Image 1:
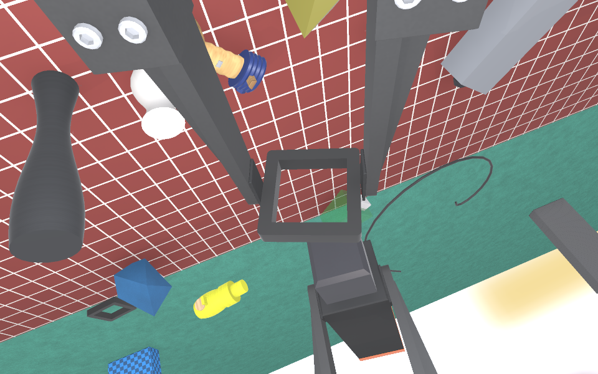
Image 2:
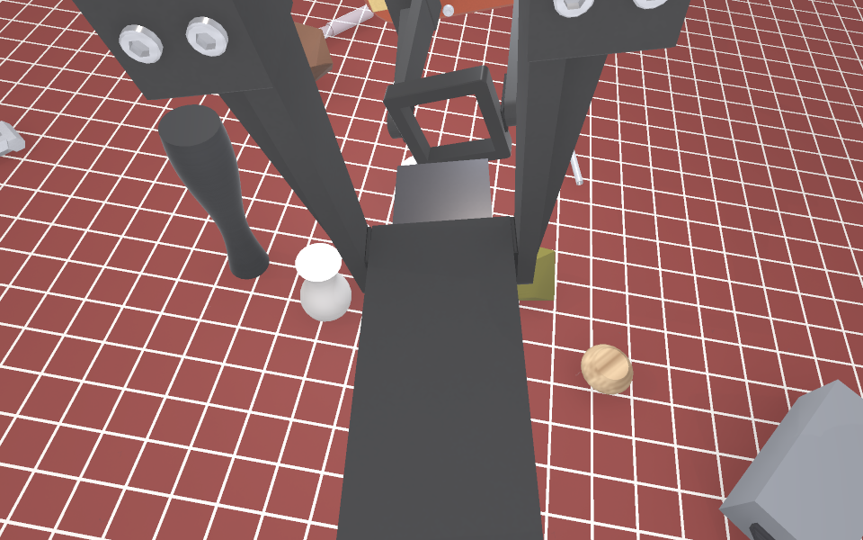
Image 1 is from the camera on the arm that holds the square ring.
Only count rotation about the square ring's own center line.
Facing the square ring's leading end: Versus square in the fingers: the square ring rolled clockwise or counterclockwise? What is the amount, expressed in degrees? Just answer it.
4° counterclockwise
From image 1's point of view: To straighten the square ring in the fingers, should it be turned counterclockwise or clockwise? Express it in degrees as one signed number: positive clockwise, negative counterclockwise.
-4
